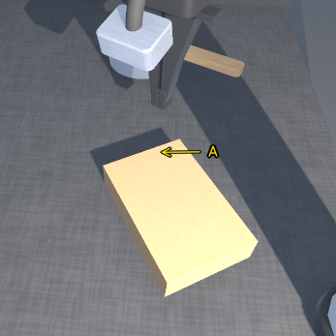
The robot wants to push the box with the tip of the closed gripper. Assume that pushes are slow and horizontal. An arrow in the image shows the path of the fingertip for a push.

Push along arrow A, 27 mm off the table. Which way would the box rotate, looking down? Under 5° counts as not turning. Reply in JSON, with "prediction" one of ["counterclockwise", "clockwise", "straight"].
{"prediction": "counterclockwise"}
